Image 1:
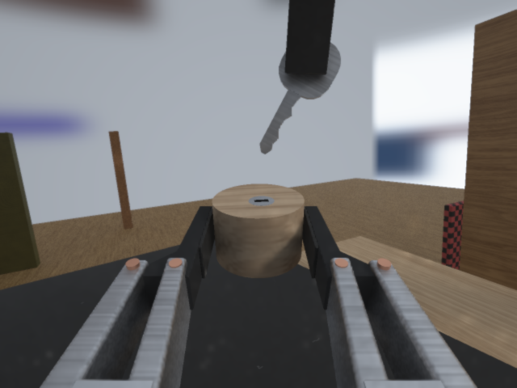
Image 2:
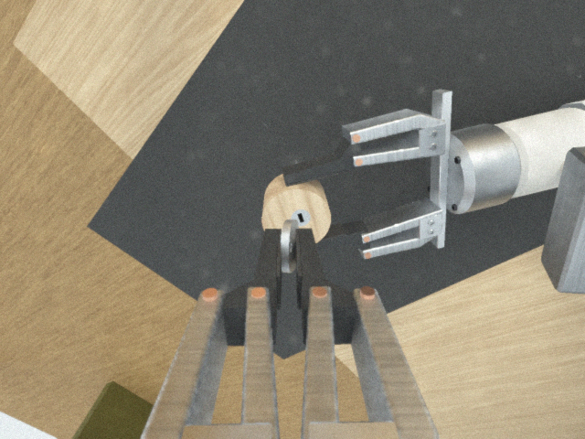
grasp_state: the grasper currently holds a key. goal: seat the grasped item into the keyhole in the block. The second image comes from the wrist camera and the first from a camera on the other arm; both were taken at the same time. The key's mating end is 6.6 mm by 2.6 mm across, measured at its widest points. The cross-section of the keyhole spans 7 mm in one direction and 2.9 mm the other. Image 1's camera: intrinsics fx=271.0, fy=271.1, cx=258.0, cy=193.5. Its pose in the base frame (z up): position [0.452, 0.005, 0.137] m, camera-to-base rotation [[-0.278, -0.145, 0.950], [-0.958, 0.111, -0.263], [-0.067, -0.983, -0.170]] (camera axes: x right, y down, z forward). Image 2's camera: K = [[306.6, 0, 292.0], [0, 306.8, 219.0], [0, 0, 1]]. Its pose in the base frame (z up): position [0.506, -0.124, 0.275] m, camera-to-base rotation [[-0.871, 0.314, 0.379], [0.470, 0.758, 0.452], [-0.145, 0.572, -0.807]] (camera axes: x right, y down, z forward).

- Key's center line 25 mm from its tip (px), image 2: [296, 241]
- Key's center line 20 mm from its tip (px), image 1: [284, 112]
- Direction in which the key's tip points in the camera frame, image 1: [-0.47, 0.86, 0.19]
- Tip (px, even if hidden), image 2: [304, 236]
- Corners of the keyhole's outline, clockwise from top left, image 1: [254, 200], [268, 199], [269, 201], [254, 202]
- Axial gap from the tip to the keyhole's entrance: 23.6 mm
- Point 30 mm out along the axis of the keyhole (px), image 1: [261, 138]
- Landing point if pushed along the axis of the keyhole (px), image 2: [301, 216]
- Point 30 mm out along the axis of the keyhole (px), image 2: [303, 243]
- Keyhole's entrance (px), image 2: [300, 217]
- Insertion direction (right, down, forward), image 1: [0.01, 0.93, 0.36]
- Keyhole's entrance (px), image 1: [261, 200]
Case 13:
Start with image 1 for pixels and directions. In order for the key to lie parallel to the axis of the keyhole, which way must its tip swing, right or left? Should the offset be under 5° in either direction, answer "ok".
Right
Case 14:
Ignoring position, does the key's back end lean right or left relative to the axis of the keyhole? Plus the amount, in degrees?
29° right
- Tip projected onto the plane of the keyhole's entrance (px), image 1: [263, 201]
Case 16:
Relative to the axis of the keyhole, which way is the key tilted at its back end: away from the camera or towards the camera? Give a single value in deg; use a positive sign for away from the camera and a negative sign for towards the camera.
9
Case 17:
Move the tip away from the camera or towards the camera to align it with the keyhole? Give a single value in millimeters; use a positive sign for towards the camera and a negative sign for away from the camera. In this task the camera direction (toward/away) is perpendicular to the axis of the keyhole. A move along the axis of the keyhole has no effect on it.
-0.8
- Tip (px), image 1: [263, 153]
